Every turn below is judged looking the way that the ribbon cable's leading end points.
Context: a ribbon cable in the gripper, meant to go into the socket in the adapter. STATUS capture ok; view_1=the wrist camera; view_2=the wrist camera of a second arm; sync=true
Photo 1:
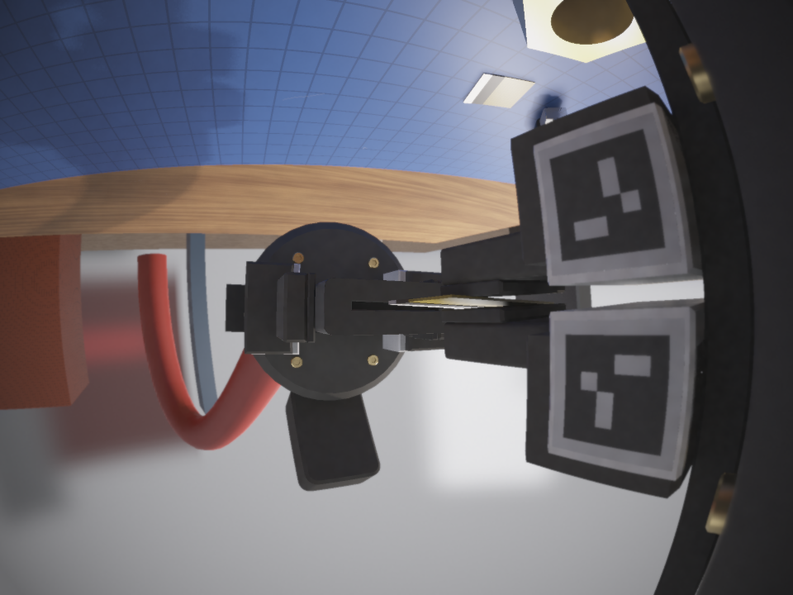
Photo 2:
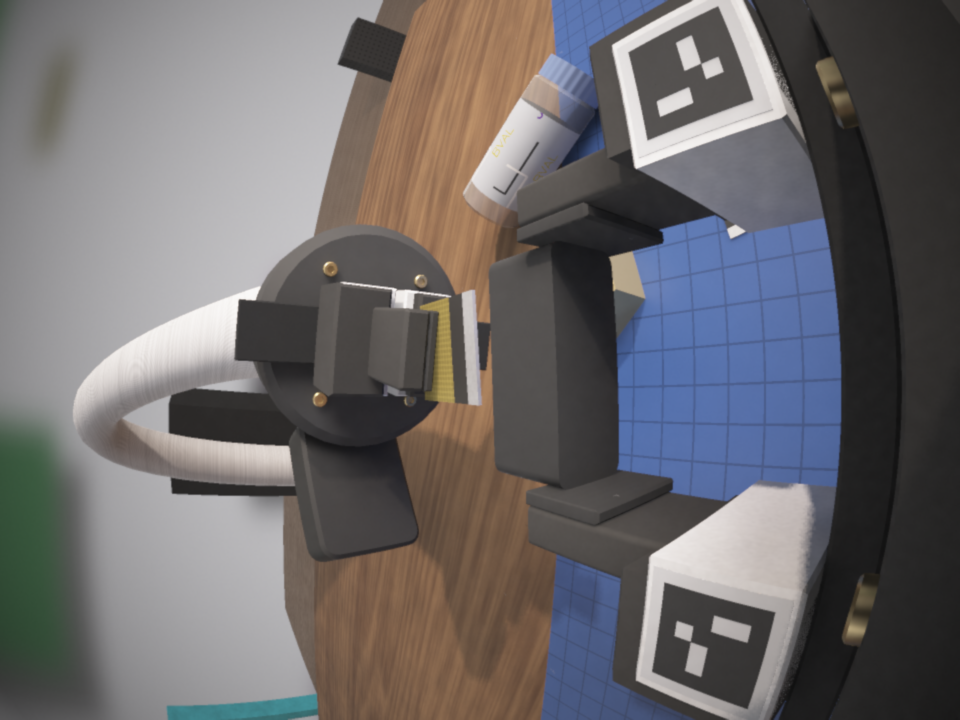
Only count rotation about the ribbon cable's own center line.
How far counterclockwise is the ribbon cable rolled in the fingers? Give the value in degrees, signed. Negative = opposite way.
-5
